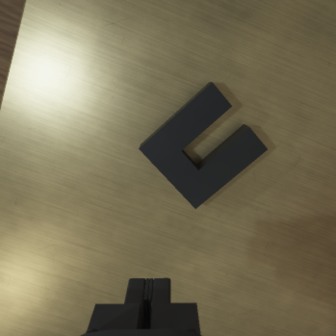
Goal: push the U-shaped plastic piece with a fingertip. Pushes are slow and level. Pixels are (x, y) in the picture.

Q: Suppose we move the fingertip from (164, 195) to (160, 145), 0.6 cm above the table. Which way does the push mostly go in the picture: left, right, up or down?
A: up

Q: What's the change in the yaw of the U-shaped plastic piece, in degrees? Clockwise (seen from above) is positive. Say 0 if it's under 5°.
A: 24
